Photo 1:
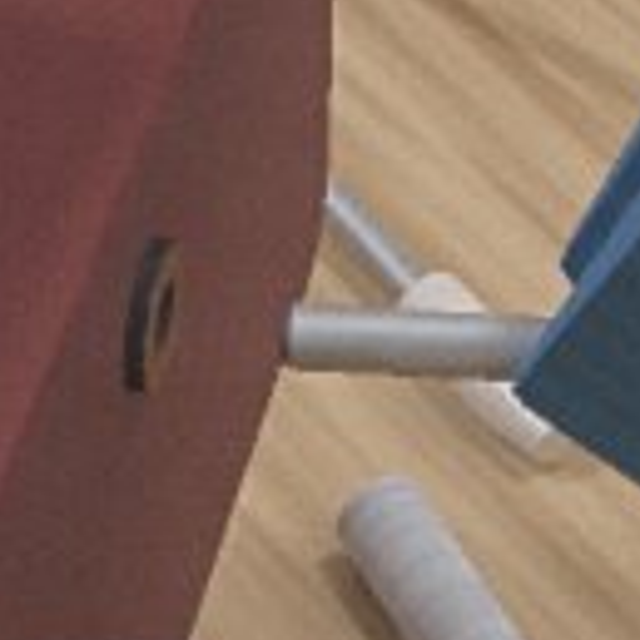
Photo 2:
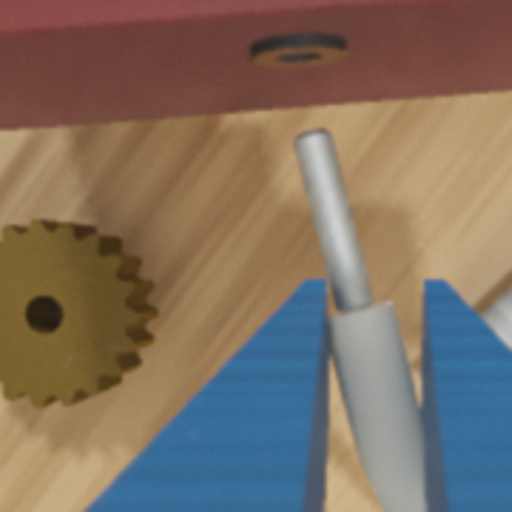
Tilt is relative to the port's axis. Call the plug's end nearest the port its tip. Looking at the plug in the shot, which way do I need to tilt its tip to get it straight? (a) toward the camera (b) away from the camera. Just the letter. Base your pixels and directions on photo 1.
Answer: b
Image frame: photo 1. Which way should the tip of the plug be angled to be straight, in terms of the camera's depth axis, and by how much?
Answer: Away from the camera, 8°
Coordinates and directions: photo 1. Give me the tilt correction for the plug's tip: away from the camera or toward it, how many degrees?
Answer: Away from the camera, 8°
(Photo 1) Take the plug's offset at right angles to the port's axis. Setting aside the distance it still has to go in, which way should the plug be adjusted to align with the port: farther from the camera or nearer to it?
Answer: Nearer
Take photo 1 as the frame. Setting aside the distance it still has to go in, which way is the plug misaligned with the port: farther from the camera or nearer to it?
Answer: Farther
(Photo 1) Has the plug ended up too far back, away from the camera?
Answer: Yes
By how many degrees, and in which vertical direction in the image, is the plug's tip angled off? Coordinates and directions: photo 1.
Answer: 7° down
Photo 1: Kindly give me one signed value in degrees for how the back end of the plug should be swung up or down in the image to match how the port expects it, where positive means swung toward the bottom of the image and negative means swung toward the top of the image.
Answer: +7°
